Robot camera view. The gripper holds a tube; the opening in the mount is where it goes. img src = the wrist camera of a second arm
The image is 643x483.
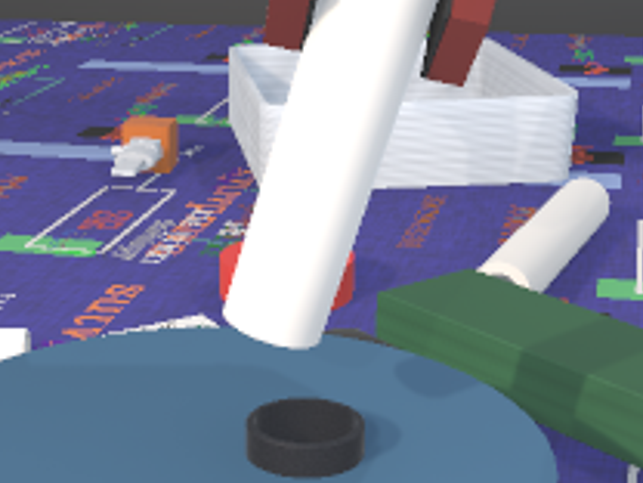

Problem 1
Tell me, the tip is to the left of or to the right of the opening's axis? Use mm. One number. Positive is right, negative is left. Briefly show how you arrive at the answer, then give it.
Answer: Tip at (271, 324), opening at (305, 420)
Gap along the axis ≈ 18.5 mm
Pushed straight in, it lands at (270, 419)
Its miss has a component of 34.6 px left
Scale that way ≈ 5.41 px/mm
Offset = 34.6 / 5.41 = 6.4 mm
Answer: -6.4
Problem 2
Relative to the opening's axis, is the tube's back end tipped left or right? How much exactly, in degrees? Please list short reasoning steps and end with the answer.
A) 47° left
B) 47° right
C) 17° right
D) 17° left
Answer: Tip at (271, 324)
50 mm back along its center line: (362, 44)
If it were straight, that would be at (274, 31)
The difference has a component of 88.9 px right
At about 6.23 px/mm, that's 88.9 / 6.23 = 14.3 mm
Its back end leans asin(14.3 / 50) = 17° that way, so its tip points left
Answer: C
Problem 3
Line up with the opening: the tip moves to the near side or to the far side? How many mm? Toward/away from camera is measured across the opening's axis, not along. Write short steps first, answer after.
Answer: Tip at (271, 324), opening at (305, 420)
Gap along the axis ≈ 18.5 mm
Pushed straight in, it lands at (270, 419)
Its miss has a component of 0.8 px to the far side
Scale that way ≈ 2.24 px/mm
Offset = 0.8 / 2.24 = 0.4 mm
Answer: near side, 0.4 mm
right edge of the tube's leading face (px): (319, 338)
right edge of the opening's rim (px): (356, 421)
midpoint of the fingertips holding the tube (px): (371, 35)
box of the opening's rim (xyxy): [254, 400, 356, 442]
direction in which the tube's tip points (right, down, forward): [-0.27, 0.84, 0.47]
